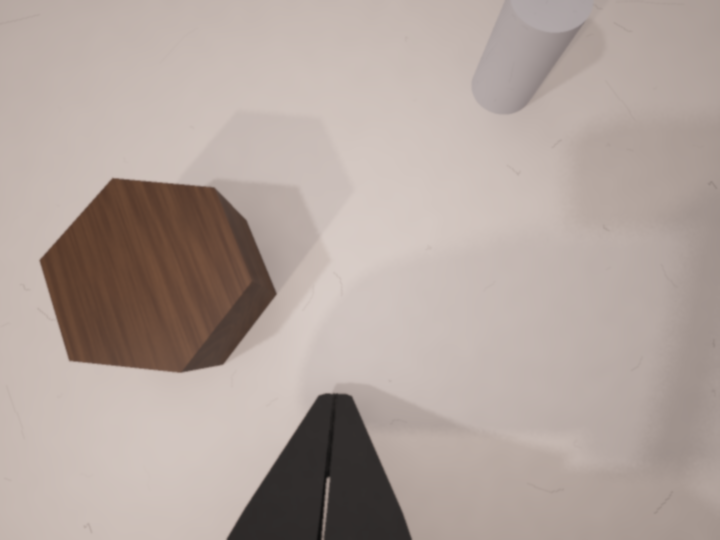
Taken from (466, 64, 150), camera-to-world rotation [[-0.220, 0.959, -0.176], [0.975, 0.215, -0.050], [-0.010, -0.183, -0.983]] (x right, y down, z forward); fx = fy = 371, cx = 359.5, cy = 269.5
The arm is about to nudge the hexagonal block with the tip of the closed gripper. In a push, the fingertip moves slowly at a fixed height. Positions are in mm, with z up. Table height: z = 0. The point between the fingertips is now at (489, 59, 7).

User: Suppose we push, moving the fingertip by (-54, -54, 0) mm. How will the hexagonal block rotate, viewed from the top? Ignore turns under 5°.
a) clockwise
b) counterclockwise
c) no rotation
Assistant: b

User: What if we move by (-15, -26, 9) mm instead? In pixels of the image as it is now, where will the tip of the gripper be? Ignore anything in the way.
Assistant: (272, 339)

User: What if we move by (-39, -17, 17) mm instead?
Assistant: (311, 279)

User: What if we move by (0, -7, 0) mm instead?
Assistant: (318, 392)

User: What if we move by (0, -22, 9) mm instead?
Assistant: (272, 385)

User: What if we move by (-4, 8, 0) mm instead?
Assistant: (360, 389)
